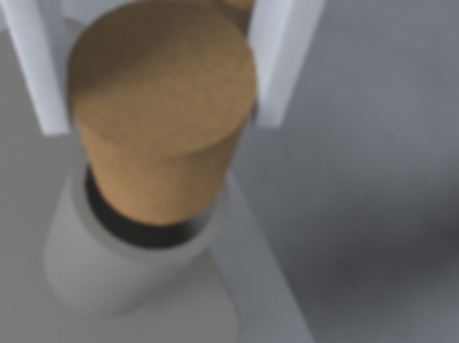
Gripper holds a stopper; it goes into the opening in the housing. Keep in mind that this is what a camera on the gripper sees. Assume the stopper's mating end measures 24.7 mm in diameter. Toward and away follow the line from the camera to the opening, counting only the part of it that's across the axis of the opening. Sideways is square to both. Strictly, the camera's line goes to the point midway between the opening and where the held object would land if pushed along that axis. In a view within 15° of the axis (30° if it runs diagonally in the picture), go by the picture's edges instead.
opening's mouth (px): (151, 187)
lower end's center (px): (159, 164)
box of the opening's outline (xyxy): [84, 127, 215, 250]
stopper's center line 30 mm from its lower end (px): (161, 79)
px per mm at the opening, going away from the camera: 4.7
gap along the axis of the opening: 10 mm
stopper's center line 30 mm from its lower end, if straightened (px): (213, 83)
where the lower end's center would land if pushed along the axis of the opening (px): (146, 184)

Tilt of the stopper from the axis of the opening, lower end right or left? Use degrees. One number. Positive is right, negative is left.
12
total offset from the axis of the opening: 1 mm
